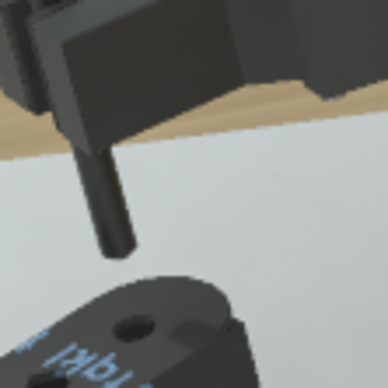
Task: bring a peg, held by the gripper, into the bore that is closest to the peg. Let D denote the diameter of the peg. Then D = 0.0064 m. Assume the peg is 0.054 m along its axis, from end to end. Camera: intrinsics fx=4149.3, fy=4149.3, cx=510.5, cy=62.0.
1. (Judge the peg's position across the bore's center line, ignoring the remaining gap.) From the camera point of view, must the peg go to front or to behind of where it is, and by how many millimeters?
To front, 5.3 mm
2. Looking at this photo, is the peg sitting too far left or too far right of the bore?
It's sitting too far right.
